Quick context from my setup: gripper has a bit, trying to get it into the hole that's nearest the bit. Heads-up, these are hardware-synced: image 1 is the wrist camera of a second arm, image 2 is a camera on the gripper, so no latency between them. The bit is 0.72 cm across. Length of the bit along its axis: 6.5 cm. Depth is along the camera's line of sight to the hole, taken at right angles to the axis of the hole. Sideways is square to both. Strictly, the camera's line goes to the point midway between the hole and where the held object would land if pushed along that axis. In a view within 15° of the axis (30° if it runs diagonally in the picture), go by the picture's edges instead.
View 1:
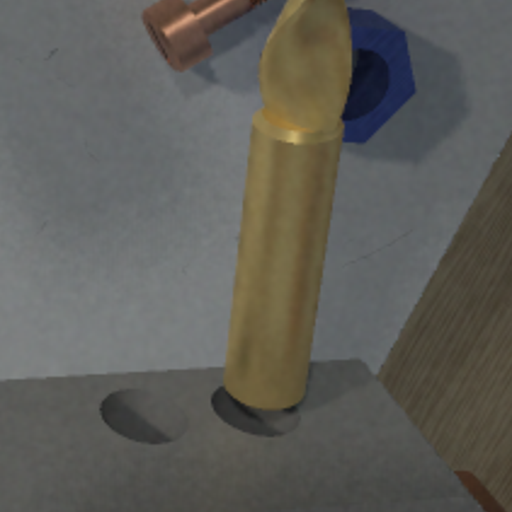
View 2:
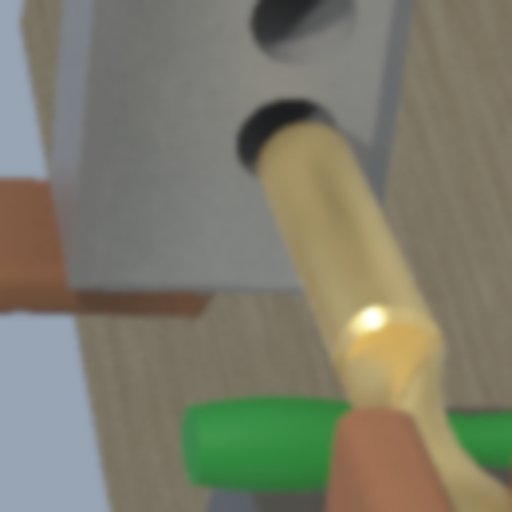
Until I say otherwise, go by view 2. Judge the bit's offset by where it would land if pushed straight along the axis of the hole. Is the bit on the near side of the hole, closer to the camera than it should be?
No

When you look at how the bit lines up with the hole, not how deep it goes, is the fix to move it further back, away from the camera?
No

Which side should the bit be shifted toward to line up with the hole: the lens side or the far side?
the lens side

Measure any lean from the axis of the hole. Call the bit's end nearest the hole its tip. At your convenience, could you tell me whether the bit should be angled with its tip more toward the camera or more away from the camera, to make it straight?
Toward

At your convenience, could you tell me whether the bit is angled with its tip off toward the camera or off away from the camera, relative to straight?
Away

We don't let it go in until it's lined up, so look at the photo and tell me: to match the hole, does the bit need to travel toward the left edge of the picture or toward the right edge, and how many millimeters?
Toward the left edge, 0.6 mm

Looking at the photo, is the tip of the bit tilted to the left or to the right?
To the left.

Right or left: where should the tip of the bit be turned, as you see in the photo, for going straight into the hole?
right

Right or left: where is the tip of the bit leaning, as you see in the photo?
left
